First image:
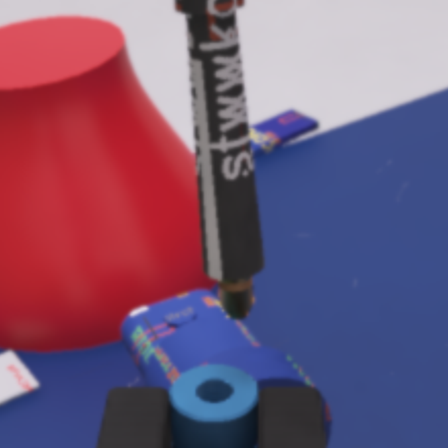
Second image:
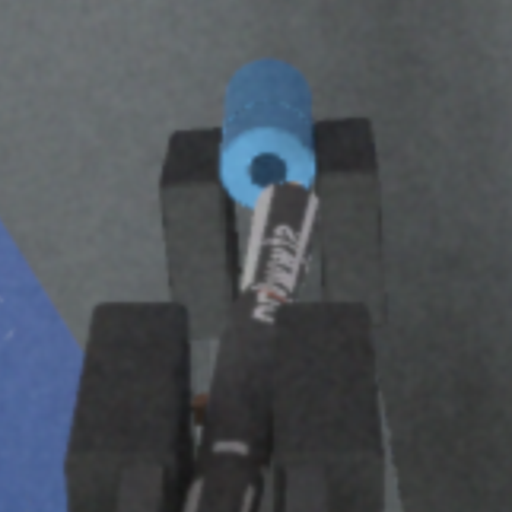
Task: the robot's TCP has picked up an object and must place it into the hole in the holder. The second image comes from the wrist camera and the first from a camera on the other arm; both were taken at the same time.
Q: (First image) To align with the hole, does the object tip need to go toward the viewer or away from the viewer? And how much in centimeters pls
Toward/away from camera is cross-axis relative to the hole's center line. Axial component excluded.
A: toward, 0.22 cm

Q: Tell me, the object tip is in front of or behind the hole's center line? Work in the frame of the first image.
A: behind

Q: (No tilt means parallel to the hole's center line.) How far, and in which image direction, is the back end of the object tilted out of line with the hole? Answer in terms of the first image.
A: 4.3° to the left

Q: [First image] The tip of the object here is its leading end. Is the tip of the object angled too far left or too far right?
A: Too far right

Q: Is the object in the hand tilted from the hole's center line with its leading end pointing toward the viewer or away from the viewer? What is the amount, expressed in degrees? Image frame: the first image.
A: toward, 7.1°

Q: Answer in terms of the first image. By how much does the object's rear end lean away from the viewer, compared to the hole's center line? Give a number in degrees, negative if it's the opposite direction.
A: +7.1

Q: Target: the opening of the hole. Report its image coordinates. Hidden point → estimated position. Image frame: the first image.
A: (214, 390)

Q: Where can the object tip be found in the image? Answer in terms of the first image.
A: (238, 315)

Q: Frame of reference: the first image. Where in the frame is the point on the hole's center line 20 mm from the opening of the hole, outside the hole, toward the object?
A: (211, 267)

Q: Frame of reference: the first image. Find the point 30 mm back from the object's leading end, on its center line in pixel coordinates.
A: (217, 92)

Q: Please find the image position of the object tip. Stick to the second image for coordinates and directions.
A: (292, 192)

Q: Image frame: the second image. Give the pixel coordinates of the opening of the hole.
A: (267, 171)

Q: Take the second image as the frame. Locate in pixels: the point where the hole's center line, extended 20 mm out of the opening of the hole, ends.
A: (266, 244)

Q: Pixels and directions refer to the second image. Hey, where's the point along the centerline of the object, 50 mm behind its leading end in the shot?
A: (252, 370)

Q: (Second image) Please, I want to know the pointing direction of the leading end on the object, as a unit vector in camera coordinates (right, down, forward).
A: [0.10, -0.38, 0.92]

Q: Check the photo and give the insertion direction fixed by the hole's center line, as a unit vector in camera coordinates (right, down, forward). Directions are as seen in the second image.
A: [0.01, -0.49, 0.87]

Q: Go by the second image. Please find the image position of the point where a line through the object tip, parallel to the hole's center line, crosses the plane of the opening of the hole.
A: (291, 154)

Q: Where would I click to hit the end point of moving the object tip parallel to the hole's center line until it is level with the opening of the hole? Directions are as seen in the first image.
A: (238, 380)

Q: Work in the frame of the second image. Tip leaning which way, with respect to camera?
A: Away from the camera.
